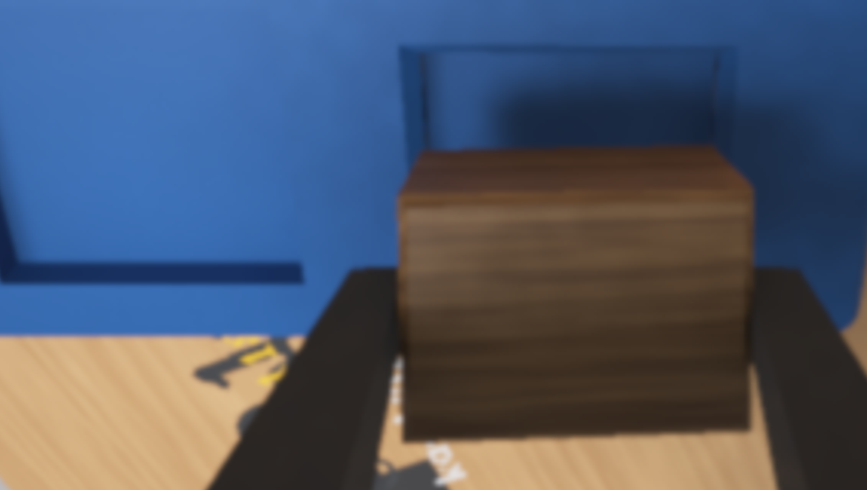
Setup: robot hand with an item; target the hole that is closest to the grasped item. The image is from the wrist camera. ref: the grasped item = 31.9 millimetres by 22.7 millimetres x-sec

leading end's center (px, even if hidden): (568, 246)
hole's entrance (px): (569, 156)
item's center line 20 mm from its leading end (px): (577, 309)
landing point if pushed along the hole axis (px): (569, 188)
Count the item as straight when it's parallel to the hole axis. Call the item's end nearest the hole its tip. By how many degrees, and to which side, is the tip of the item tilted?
2° to the left
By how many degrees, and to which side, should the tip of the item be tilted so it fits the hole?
2° to the right
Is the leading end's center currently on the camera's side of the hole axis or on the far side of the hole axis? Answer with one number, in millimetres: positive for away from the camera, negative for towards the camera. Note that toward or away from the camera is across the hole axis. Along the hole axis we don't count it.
4.5
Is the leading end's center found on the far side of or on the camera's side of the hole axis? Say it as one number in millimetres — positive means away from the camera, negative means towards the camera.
4.5
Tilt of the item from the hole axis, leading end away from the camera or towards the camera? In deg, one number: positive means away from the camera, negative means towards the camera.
21
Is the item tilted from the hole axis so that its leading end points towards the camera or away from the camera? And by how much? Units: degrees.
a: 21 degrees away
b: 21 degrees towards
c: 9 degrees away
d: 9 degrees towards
a
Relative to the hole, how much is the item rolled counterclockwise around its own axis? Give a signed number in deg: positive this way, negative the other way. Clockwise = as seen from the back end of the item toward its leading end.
0
